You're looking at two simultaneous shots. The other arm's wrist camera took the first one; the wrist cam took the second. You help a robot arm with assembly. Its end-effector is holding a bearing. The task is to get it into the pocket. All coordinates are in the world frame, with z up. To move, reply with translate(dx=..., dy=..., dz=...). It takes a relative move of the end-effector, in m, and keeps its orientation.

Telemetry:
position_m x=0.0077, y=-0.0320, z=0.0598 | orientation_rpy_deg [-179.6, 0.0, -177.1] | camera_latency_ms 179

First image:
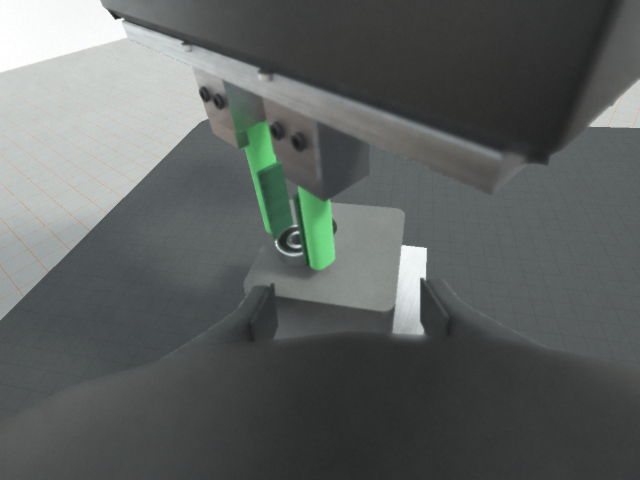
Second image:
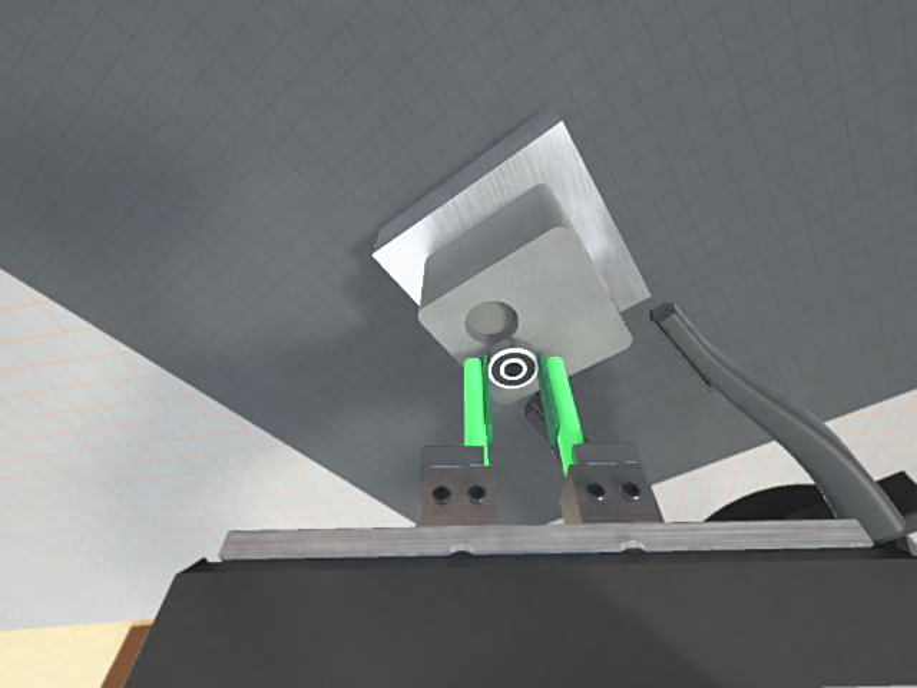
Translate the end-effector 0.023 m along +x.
translate(dx=0.0230, dy=0.0000, dz=0.0000)
